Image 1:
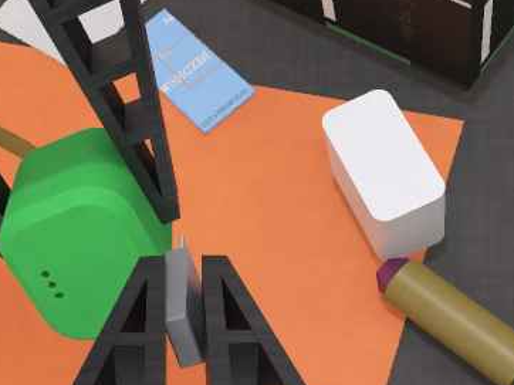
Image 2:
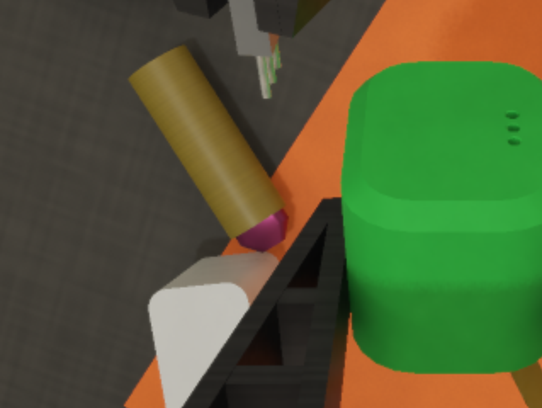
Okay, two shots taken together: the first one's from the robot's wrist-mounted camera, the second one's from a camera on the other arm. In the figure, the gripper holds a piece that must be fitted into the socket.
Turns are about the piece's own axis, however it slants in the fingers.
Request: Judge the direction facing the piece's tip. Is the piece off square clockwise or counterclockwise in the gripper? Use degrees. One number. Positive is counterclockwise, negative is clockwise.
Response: -17
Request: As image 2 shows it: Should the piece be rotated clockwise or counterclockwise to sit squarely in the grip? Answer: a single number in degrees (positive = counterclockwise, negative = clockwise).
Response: -17
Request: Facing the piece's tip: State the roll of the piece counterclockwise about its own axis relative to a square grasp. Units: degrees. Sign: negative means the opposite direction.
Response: -17
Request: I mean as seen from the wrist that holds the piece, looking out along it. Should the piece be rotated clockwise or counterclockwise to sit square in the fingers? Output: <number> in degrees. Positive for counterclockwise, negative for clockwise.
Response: -17
